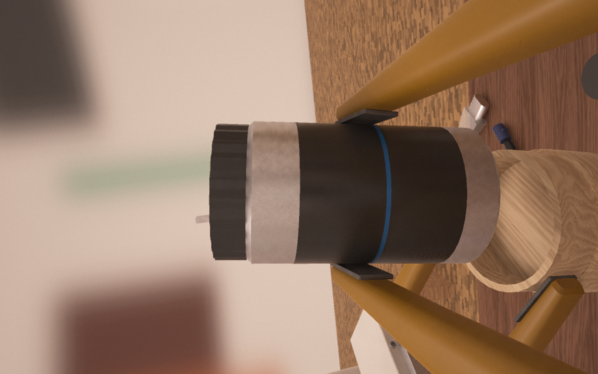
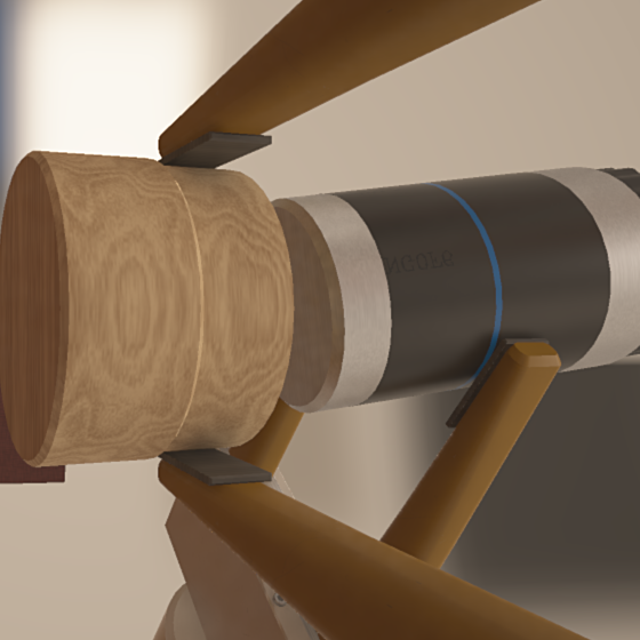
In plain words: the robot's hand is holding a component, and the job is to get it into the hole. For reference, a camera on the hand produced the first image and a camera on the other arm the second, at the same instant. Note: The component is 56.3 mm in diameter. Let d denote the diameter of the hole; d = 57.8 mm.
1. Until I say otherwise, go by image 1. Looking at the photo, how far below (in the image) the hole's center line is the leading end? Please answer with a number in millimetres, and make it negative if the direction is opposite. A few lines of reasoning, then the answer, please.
Leading end at (463, 195), hole at (498, 219)
Gap along the axis ≈ 25.1 mm
Pushed straight in, it lands at (512, 197)
Its miss has a component of 23.1 px up in the image
Scale that way ≈ 2.24 px/mm
Offset = 23.1 / 2.24 = 10.3 mm
Final answer: -10.3
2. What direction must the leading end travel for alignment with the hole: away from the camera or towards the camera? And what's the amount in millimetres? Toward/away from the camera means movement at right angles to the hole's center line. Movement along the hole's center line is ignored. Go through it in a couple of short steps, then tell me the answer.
Image 1: leading end at (463, 195), hole at (498, 219)
Image 2: leading end at (281, 306), hole at (217, 308)
Let g be the gap along the axis, d the offset away from image 1's camera, and s the offset downward in image 1
s ≈ -10.3 mm
In image 1 it looks 13.0 mm out along the axis: 0.74 g + 0.67 d + 0.02 s = 13.0
In image 2 it looks -0.4 mm across the axis (down is positive): -0.77 d + 0.64 s = -0.4
Solving: g = 25.1 mm, d = -8.0 mm
Final answer: away, 8.0 mm
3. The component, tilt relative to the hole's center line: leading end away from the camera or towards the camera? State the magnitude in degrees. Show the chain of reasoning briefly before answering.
If it were straight, the component would be seen about 52° from end-on
It's seen about 62° from end-on
Its tail end leans 62 - 52 = 10° away from the camera, so its leading end points towards the camera
Final answer: towards, 10°
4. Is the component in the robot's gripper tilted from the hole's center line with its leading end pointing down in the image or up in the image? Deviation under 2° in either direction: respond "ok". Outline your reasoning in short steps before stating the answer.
Leading end at (463, 195)
50 mm back along its center line: (346, 193)
If it were straight, that would be at (353, 191)
The difference has a component of 1.7 px down in the image
At about 2.51 px/mm, that's 1.7 / 2.51 = 0.7 mm
Its tail end leans asin(0.7 / 50) = 1° that way, so its leading end points up in the image
Final answer: ok
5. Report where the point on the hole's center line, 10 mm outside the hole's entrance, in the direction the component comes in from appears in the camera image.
(480, 219)
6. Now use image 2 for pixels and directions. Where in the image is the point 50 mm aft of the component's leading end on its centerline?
(451, 283)
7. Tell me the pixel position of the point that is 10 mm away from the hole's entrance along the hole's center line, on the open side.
(255, 308)
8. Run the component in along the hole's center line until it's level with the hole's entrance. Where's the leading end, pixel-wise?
(193, 306)
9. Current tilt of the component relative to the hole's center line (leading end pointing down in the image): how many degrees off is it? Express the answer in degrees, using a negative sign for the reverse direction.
7
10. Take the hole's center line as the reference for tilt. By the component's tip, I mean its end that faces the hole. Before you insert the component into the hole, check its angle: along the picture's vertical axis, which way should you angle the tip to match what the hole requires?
Up
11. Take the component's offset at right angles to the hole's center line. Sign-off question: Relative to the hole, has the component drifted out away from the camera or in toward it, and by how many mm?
Out away from the camera, 13.1 mm
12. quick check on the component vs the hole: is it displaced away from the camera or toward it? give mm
away from the camera, 13.1 mm
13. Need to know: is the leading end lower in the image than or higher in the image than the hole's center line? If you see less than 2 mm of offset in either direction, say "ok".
ok
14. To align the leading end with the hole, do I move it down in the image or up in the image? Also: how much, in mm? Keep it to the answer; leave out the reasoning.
down, 0.4 mm
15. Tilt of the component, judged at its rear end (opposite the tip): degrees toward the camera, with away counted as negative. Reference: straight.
7°
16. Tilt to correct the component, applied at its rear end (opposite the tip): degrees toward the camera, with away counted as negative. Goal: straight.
-7°
